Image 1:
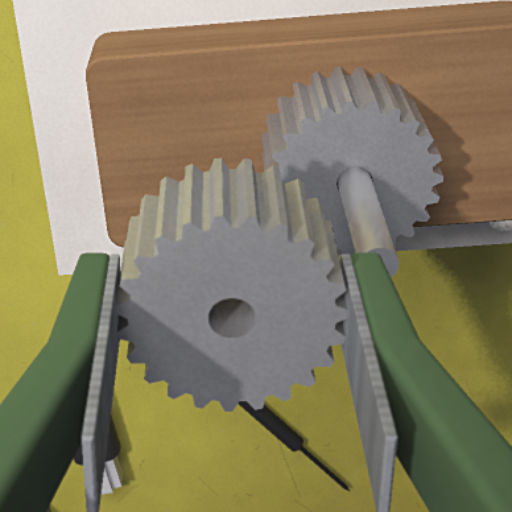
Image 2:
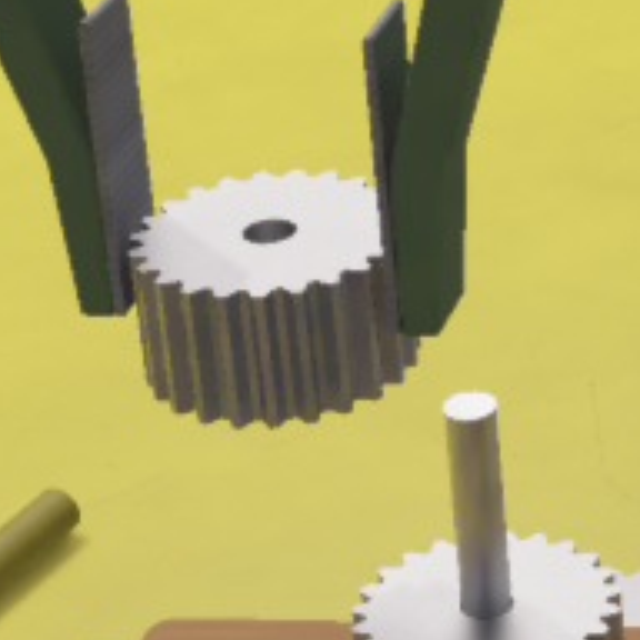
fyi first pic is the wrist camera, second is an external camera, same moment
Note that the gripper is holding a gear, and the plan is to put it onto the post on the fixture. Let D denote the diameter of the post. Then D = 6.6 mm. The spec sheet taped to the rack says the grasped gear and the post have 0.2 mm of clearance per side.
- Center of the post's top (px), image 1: (379, 264)
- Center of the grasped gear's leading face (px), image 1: (229, 252)
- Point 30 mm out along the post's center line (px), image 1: (413, 379)
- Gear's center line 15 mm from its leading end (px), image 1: (231, 304)
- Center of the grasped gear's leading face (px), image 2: (284, 360)
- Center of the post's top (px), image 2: (469, 405)
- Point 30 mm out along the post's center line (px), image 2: (451, 194)
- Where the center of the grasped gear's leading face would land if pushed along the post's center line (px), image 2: (286, 377)
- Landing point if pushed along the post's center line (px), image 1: (229, 243)
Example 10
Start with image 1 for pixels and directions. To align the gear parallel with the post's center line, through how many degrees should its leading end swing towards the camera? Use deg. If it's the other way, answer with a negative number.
0
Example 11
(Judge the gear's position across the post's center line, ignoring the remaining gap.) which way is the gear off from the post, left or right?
left
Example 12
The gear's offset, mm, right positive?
-24.2 mm
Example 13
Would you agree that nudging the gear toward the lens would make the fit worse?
Yes
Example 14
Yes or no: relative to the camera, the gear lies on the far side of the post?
No
